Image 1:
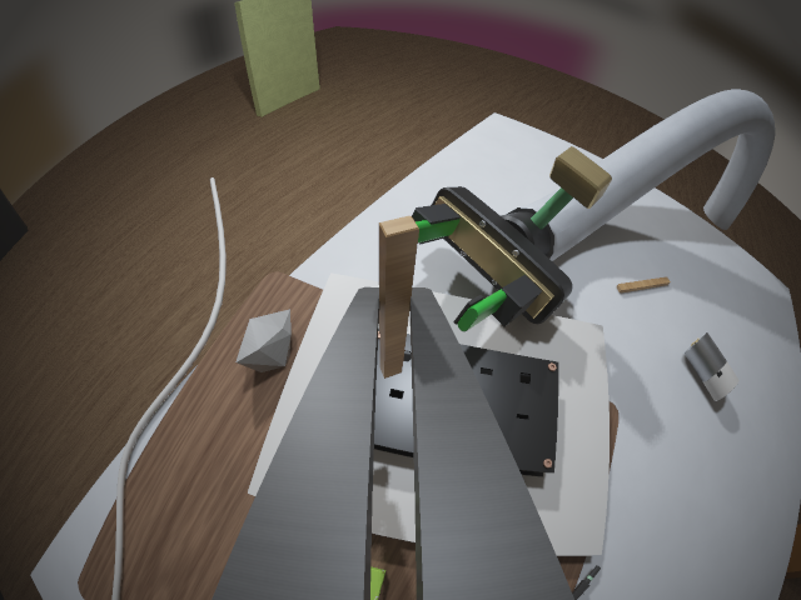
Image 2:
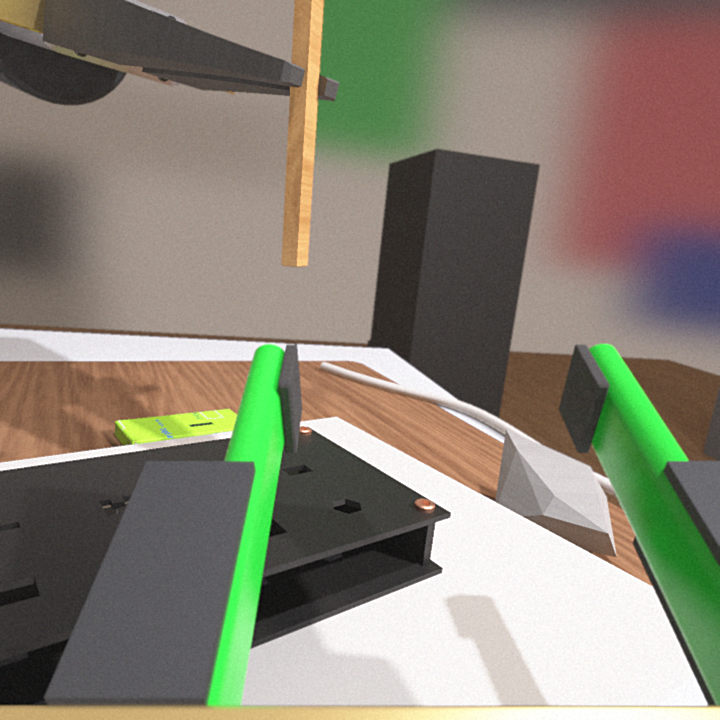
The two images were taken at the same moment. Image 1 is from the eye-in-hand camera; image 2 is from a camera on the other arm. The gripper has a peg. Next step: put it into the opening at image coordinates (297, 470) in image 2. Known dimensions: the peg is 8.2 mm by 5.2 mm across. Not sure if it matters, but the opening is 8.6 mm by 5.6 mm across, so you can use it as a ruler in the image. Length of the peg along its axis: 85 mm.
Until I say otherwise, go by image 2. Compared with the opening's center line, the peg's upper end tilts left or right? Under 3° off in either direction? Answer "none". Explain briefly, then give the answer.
Bottom at (294, 266)
50 mm back along its center line: (304, 93)
If it were straight, that would be at (307, 94)
The difference has a component of 3.7 px left
At about 3.44 px/mm, that's 3.7 / 3.44 = 1.1 mm
Its upper end leans asin(1.1 / 50) = 1° that way, so its bottom points right
=> none

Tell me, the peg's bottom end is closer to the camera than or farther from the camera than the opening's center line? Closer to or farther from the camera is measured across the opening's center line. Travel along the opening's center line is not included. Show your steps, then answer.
Image 2: bottom at (294, 266), opening at (297, 470)
Image 1: bottom at (391, 370), opening at (396, 393)
Let g be the gap along the axis, d the offset away from image 2's camera, and s the offset to the right in image 2
s ≈ -6.2 mm
In image 2 it looks 62.4 mm out along the axis: 0.92 g + 0.4 d + 0.01 s = 62.4
In image 1 it looks 10.0 mm out along the axis: 0.33 g - 0.69 d + 0.65 s = 10.0
Solving: g = 63.5 mm, d = 10.0 mm
=> Farther

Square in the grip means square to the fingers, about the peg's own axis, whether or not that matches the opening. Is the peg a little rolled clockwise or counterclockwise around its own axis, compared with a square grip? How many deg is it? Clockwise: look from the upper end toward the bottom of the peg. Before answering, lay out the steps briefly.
Across its bottom, its midline runs from (286, 265) to (302, 266)
Square in the fingers, that would run from (288, 265) to (300, 266)
So it's rolled about 22° counterclockwise
=> Counterclockwise, 22°

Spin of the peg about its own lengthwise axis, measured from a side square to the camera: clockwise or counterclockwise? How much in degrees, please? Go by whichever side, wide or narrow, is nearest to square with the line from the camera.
Clockwise, 24°

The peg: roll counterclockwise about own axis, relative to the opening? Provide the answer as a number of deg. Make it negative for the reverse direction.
34

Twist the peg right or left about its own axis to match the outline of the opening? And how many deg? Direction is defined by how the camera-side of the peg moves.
Left, 34°

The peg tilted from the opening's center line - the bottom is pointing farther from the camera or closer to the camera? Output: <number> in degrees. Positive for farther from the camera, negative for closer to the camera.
1

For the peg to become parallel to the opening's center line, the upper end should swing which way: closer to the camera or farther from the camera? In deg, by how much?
Farther, 1°
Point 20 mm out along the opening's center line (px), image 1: (396, 382)
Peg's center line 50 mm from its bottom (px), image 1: (394, 308)
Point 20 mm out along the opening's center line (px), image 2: (302, 410)
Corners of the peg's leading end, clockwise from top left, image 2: (281, 265), (292, 264), (307, 266), (296, 267)
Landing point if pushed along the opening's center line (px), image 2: (279, 456)
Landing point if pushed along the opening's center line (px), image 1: (391, 411)

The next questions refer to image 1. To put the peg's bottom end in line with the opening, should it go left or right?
Right
